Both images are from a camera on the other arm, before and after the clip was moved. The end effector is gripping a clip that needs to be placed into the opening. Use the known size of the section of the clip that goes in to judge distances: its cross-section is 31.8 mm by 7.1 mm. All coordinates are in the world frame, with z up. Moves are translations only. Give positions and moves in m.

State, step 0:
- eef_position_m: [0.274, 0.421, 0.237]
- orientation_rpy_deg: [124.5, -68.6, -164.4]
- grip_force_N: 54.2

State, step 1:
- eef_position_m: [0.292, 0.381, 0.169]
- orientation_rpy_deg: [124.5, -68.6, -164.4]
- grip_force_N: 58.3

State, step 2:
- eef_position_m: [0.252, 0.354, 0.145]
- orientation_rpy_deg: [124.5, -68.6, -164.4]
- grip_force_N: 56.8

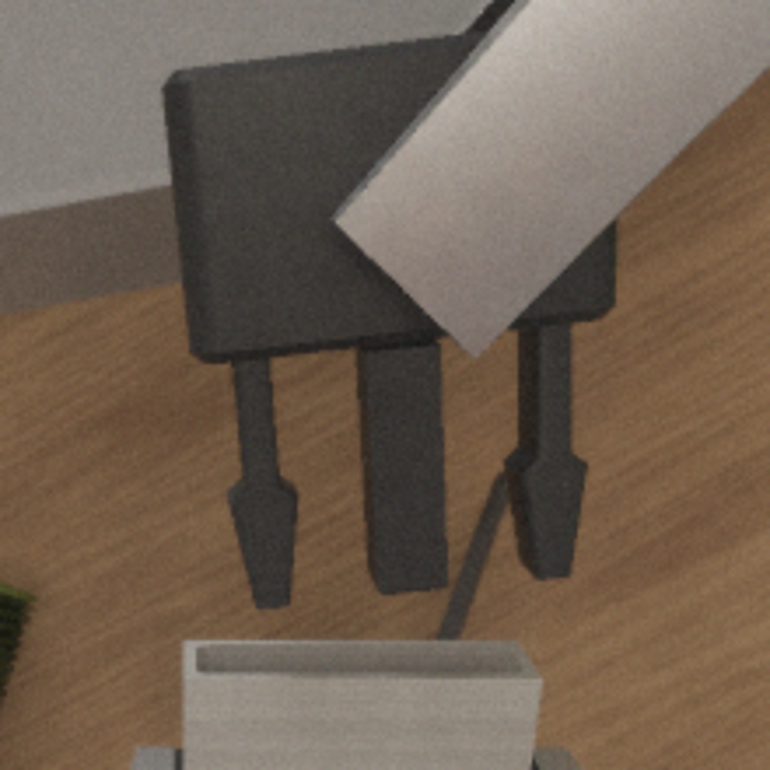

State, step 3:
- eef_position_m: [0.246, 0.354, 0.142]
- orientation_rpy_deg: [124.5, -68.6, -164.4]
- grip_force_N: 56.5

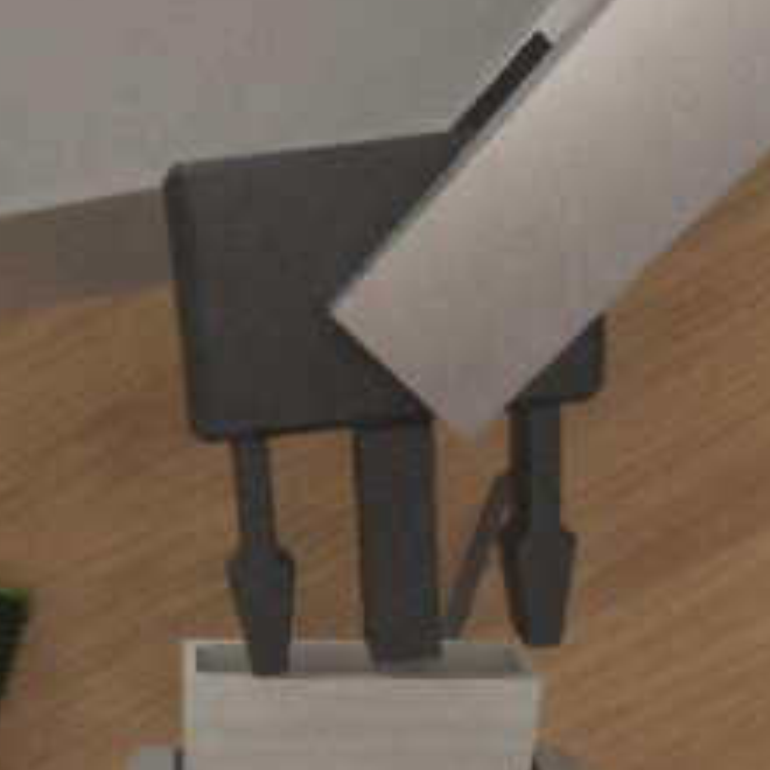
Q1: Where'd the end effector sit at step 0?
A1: [0.274, 0.421, 0.237]

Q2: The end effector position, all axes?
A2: [0.246, 0.354, 0.142]
